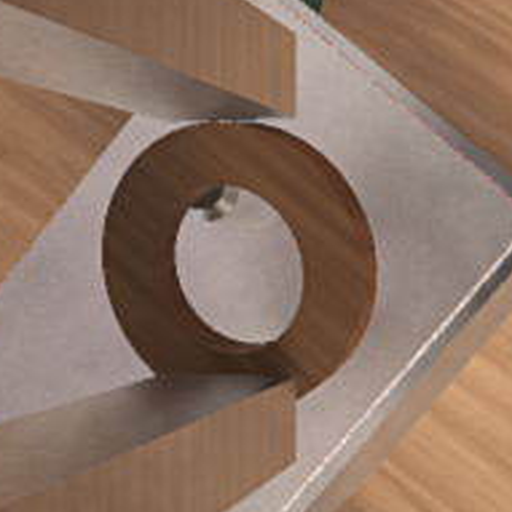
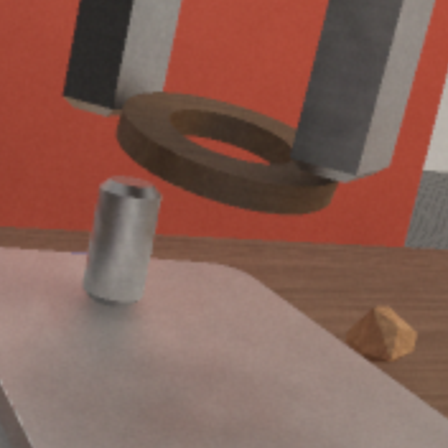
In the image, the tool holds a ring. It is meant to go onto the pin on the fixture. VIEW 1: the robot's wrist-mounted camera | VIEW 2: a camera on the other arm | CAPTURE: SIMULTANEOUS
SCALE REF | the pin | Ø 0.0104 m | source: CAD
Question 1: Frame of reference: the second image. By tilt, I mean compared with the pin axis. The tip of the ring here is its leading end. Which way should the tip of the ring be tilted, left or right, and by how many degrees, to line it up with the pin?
Right, 7 degrees

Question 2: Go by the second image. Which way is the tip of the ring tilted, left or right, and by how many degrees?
Left, 7 degrees

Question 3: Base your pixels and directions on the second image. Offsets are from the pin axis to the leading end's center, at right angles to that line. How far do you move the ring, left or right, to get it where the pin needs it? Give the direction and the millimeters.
13.8 mm left

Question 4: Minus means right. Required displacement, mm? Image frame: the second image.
13.8 mm

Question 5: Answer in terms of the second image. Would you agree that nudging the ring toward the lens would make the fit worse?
No

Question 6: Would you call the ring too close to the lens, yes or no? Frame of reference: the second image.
No

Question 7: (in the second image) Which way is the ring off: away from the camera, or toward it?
away

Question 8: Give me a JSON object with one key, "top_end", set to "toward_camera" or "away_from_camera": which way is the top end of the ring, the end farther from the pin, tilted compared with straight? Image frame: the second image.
{"top_end": "toward_camera"}

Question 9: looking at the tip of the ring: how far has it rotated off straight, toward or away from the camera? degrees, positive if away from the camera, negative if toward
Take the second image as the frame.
+10°
